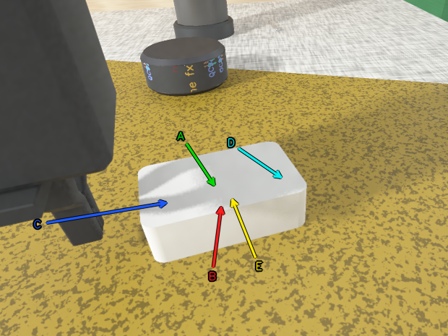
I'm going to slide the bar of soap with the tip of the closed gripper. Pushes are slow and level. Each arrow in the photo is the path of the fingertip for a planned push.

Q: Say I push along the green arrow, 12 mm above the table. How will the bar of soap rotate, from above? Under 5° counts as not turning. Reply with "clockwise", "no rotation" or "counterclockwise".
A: no rotation
